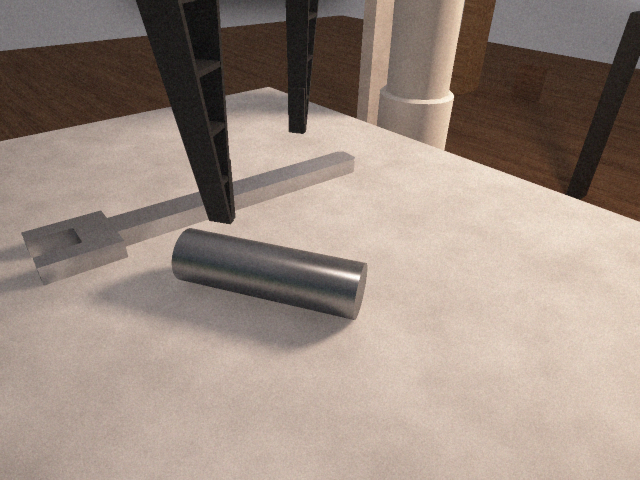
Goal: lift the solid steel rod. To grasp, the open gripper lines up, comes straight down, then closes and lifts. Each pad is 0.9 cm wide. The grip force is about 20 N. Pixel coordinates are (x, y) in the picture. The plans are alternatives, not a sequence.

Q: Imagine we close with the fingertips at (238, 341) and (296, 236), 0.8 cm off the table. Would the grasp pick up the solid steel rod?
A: Yes.

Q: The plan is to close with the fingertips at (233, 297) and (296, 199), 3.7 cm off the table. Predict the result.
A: The fingers miss it, and close on air.

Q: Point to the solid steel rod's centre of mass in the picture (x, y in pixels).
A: (269, 271)

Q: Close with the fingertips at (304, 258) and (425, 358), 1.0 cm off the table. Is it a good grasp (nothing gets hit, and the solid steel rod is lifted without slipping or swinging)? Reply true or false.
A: false

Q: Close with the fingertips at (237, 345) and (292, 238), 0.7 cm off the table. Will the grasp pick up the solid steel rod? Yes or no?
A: Yes

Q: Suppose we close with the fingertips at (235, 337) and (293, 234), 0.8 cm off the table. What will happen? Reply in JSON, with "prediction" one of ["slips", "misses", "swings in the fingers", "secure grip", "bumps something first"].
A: {"prediction": "secure grip"}

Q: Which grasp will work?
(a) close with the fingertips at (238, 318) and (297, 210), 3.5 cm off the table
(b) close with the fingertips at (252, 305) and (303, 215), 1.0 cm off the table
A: (b)
